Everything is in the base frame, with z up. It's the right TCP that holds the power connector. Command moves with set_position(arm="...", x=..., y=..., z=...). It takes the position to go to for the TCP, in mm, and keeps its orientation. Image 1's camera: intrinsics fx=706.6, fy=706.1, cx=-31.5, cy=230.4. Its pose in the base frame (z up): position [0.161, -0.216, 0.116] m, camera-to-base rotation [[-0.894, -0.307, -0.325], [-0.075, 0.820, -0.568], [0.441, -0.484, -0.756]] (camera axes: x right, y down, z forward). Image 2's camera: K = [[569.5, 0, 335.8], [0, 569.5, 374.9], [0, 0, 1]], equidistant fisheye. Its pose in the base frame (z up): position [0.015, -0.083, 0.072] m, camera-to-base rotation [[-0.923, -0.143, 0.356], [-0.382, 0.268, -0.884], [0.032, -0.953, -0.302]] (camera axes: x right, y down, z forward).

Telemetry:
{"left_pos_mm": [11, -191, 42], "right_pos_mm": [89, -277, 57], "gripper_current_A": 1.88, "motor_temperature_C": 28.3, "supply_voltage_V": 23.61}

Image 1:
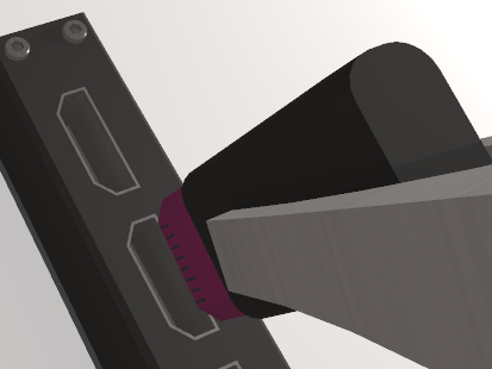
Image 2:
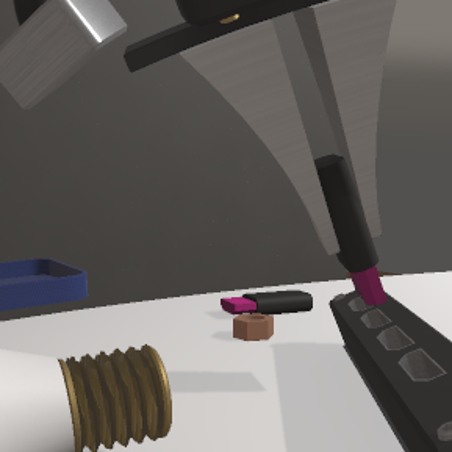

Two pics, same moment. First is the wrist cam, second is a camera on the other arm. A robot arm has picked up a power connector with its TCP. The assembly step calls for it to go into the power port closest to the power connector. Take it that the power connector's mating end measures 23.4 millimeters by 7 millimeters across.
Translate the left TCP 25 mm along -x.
set_position(arm="left", x=-14, y=-191, z=42)
